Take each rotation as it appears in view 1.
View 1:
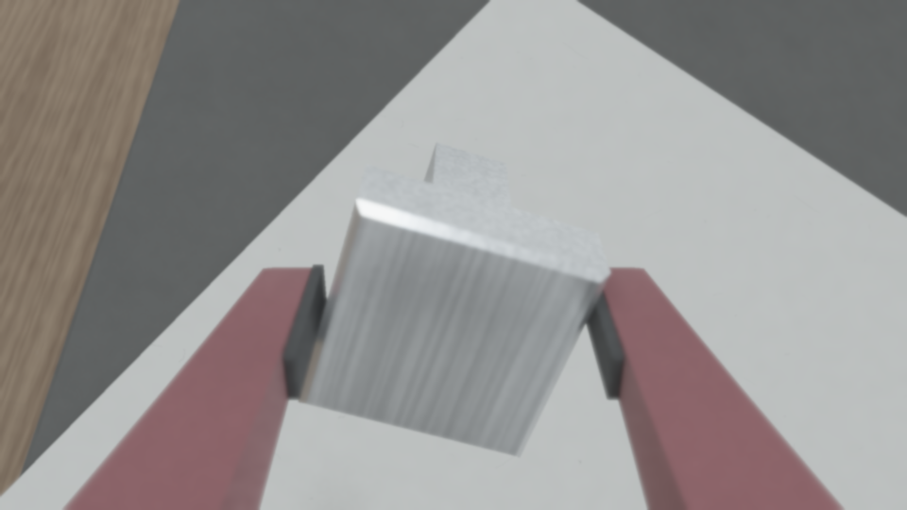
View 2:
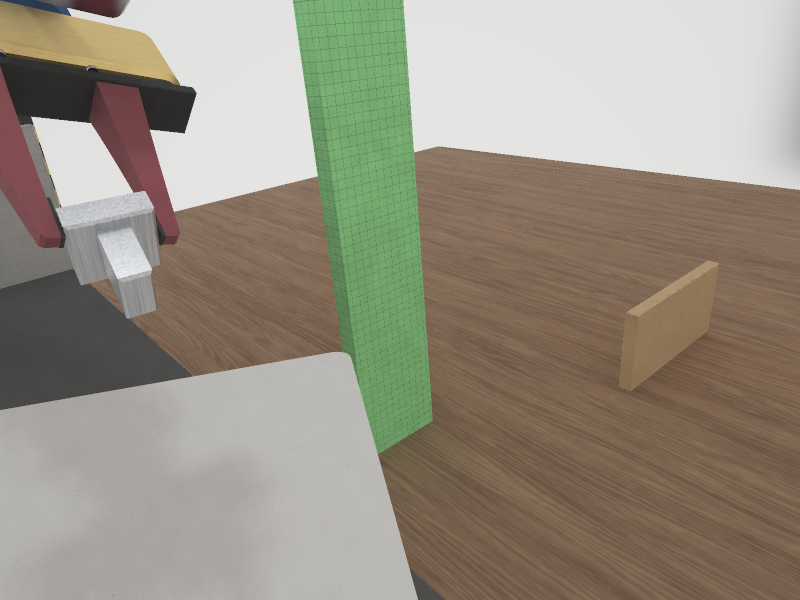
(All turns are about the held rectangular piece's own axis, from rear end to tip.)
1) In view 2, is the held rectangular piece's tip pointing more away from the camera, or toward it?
toward

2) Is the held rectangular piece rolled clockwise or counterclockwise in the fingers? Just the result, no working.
clockwise

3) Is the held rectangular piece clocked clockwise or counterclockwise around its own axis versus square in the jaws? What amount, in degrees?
clockwise, 18 degrees

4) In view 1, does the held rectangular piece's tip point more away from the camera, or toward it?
away
